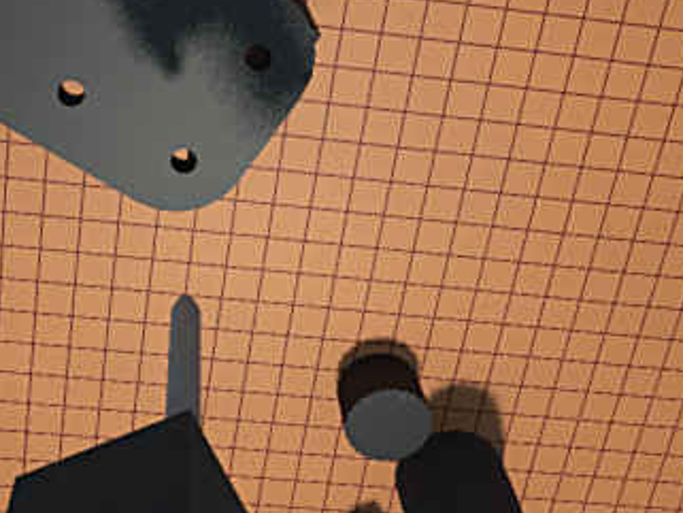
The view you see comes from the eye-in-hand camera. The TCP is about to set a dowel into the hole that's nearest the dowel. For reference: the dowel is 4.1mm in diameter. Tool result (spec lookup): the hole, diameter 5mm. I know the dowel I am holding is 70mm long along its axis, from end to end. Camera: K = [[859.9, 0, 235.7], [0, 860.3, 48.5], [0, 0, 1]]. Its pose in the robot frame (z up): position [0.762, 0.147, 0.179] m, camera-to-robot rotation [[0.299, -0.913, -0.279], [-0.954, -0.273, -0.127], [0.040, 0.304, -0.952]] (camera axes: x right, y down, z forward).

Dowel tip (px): [185, 301]
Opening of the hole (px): [184, 161]
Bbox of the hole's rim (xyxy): [170, 149, 197, 173]
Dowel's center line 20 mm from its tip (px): [183, 400]
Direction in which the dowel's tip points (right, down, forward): [-0.04, -0.30, 0.95]
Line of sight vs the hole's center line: 25°
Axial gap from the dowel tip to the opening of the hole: 4.22 cm
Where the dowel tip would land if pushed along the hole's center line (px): [189, 170]
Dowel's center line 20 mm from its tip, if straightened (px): [183, 400]
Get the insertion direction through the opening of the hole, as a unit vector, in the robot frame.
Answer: [0.00, 0.00, -1.00]
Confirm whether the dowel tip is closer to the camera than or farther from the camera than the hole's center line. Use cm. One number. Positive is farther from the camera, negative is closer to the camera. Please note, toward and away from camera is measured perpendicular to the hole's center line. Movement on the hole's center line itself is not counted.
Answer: 0.18
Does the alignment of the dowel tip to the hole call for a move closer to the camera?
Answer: Yes
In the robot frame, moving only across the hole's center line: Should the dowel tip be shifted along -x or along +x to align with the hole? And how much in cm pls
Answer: +x, 0.15 cm
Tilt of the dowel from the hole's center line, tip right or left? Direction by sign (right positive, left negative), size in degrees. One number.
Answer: 0
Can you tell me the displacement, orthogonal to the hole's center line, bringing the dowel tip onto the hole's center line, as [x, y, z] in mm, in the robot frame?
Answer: [1.5, 1.5, 0.0]
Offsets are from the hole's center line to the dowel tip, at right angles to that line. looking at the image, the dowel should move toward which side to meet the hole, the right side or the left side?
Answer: the left side
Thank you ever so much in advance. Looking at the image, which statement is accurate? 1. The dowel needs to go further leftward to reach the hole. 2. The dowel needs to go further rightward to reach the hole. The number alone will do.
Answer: 1
